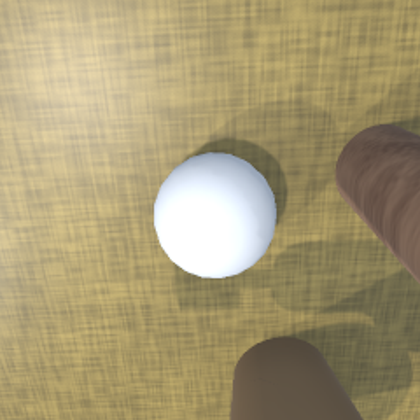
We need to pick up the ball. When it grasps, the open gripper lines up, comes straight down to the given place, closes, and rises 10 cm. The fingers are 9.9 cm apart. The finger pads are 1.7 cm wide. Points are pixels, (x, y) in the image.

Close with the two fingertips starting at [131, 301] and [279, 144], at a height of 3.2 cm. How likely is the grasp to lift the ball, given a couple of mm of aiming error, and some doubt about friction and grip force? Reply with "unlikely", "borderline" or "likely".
likely
